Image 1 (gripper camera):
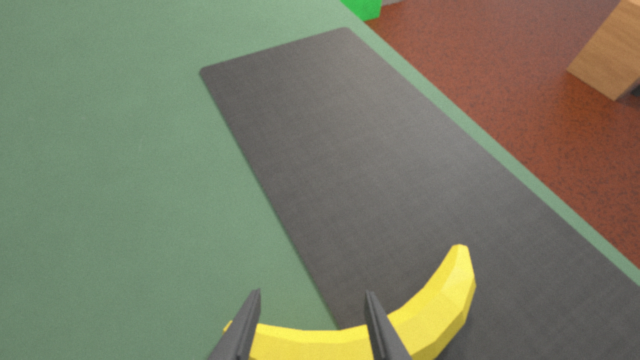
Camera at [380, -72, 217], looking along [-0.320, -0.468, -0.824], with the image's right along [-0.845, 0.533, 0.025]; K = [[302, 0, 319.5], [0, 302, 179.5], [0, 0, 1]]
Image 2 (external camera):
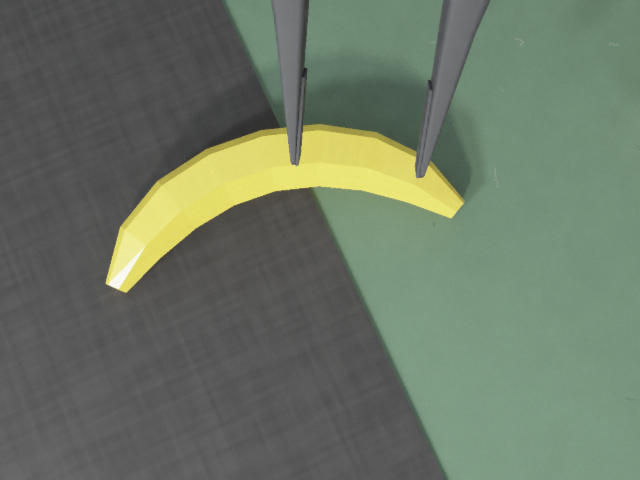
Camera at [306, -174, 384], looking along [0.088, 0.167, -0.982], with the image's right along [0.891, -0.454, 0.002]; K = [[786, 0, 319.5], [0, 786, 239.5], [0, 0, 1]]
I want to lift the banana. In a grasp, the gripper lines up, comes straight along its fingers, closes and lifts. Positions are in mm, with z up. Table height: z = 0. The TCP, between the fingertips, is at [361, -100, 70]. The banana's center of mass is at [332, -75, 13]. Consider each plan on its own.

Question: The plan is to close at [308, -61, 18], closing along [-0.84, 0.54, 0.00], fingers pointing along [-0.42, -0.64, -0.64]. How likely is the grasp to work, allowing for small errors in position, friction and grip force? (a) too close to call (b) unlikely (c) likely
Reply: b

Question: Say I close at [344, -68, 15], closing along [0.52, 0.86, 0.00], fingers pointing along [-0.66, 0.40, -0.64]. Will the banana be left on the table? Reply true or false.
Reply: false

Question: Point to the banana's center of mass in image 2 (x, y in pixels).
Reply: [273, 180]

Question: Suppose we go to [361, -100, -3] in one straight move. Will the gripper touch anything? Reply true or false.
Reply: true

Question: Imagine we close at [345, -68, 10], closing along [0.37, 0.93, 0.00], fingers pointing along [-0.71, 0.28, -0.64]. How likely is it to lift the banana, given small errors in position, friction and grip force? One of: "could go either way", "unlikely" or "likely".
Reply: likely

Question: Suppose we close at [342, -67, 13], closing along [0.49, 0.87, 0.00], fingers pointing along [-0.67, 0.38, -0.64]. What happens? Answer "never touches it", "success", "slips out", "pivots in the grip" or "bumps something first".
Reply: success
